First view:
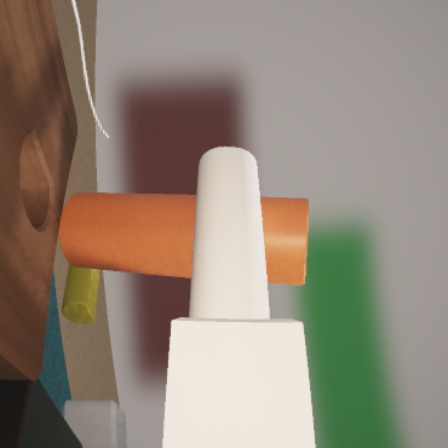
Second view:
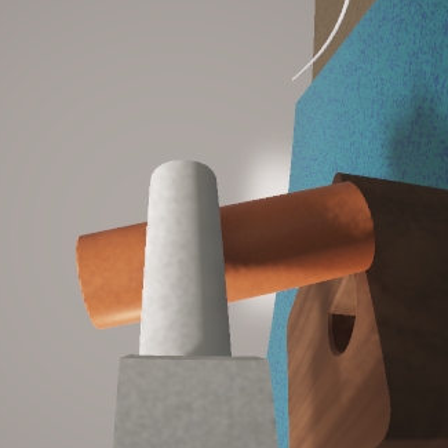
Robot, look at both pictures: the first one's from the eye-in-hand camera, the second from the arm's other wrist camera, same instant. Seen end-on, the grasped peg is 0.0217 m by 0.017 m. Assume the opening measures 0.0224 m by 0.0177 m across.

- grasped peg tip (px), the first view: (79, 229)
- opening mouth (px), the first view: (39, 180)
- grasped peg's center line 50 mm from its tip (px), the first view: (253, 239)
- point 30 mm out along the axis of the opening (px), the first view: (164, 170)
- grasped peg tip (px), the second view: (355, 225)
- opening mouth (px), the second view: (341, 311)
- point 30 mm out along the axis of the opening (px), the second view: (231, 300)
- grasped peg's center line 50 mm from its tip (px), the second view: (146, 270)
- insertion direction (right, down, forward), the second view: [0.99, 0.11, -0.07]
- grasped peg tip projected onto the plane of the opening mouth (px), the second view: (368, 227)
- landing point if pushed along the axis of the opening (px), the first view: (67, 230)

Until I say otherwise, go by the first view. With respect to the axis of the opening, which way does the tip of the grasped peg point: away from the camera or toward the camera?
away

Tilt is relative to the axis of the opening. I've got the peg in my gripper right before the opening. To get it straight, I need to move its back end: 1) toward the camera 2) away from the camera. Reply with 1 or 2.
2

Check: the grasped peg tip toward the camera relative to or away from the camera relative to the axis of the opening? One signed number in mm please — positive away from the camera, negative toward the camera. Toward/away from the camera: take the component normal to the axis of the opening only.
22

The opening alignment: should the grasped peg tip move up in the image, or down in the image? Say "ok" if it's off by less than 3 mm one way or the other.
up

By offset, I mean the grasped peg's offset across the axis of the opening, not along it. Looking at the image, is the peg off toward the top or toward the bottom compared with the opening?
It's off toward the bottom of the image.

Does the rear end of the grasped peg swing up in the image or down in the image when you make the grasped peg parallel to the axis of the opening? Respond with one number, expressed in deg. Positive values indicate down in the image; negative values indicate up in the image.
-5

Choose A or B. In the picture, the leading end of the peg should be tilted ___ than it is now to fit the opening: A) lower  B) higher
A

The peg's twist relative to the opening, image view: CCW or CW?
CW

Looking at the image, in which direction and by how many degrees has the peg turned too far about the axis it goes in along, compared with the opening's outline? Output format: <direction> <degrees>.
clockwise 4

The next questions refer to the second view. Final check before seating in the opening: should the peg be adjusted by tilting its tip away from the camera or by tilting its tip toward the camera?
It should be adjusted by tilting its tip 4° toward the camera.
